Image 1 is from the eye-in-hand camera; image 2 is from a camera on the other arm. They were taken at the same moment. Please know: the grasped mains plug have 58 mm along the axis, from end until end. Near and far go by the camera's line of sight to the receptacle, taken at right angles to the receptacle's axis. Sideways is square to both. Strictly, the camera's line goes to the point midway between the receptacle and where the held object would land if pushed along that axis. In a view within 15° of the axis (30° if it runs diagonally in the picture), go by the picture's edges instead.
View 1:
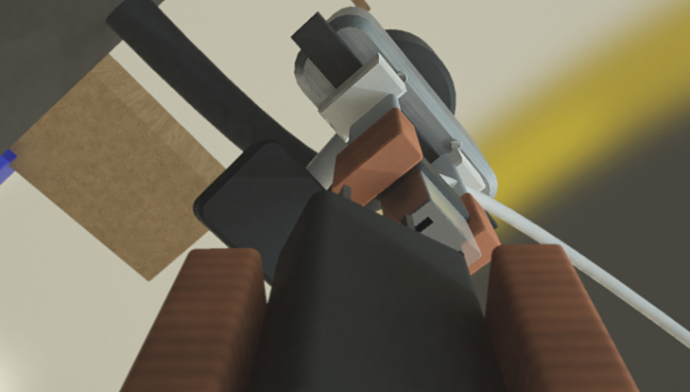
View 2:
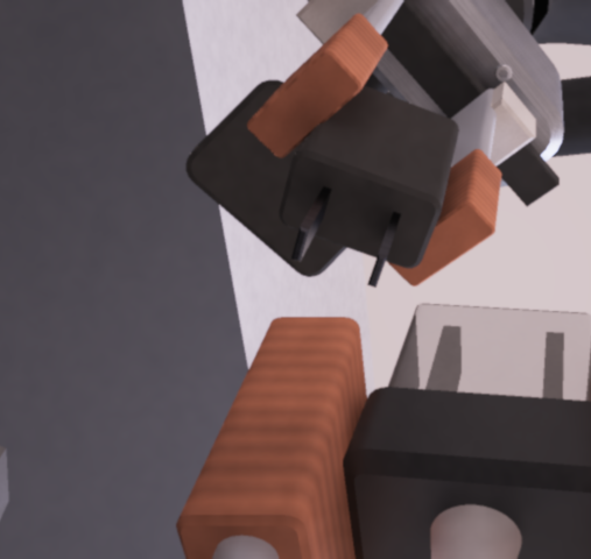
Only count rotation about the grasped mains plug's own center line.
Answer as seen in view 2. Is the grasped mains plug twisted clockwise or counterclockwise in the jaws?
counterclockwise
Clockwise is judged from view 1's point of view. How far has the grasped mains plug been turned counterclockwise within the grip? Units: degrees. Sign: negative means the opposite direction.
-29
